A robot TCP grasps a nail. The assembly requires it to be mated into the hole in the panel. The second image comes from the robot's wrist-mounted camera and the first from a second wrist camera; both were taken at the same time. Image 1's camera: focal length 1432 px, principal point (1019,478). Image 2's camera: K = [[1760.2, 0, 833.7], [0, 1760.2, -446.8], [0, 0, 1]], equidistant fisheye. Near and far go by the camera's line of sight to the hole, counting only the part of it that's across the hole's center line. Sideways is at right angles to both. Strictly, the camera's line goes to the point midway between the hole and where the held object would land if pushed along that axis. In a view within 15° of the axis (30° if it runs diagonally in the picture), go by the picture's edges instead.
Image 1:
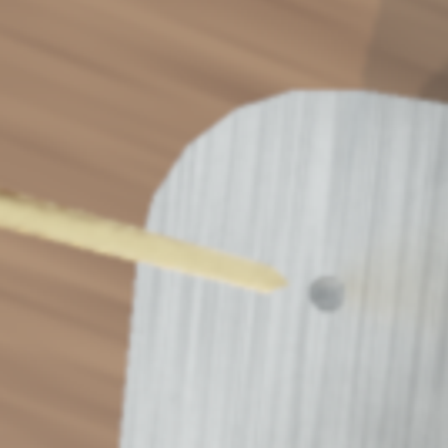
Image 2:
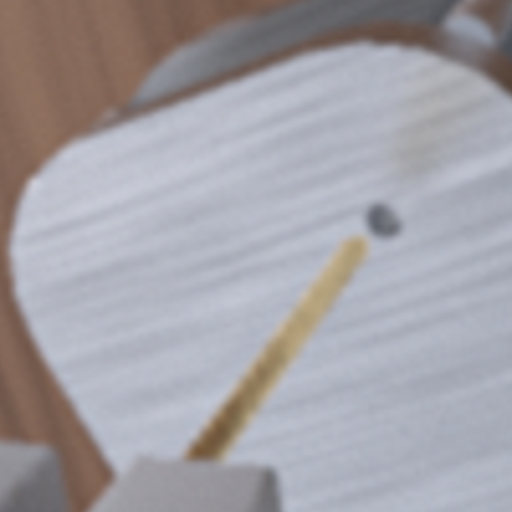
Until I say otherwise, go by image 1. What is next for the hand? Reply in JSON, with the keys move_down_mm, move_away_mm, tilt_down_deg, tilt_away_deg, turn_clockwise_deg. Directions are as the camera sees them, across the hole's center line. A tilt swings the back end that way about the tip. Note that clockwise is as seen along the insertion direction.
{"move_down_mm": 0.5, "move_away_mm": -1.0, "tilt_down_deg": 5, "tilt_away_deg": -4, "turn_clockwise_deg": 0}
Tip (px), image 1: (287,284)
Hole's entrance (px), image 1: (327,293)
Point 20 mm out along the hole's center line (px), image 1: (215,284)
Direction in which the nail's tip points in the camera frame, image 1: [0.00, 0.00, 1.00]
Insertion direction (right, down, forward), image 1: [-0.07, -0.09, 0.99]
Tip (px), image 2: (364,236)
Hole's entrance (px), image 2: (383,221)
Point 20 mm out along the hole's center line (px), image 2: (314,329)
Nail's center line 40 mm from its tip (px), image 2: (214,442)
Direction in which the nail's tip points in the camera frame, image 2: [-0.02, 0.04, 1.00]
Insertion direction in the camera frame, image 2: [0.03, -0.07, 1.00]
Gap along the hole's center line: 5.5 mm
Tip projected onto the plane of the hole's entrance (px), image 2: (382,209)
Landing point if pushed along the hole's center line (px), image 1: (315,286)
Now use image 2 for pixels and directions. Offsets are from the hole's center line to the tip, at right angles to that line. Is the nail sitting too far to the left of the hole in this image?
Yes
